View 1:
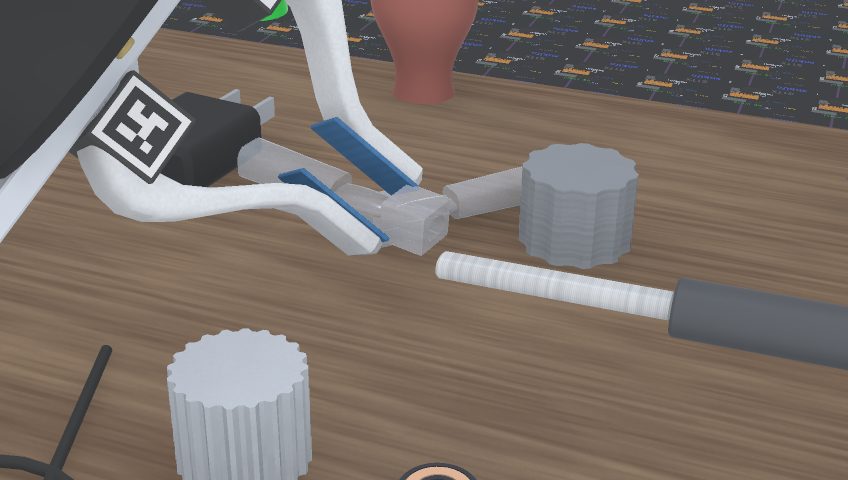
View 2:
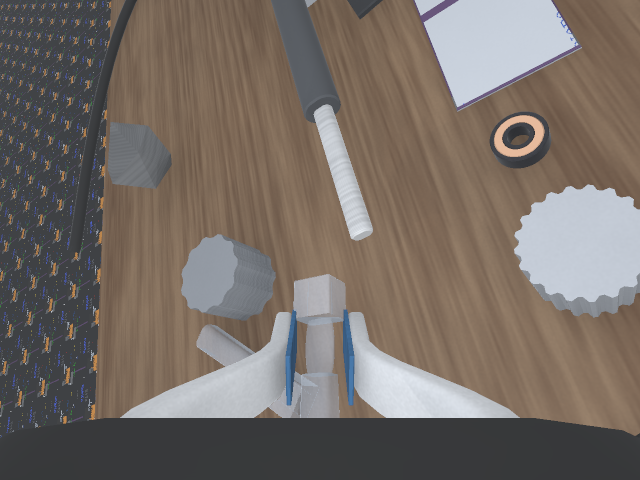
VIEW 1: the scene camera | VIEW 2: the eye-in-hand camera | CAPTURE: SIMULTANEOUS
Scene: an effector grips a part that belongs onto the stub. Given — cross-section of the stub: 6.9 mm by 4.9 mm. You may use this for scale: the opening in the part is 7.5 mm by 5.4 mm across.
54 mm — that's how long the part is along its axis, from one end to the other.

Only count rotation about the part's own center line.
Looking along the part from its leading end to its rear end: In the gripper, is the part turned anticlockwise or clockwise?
clockwise
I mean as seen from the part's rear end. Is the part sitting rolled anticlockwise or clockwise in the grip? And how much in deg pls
anticlockwise, 31.7 degrees
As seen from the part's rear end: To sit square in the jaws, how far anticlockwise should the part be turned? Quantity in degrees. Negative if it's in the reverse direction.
-31.7
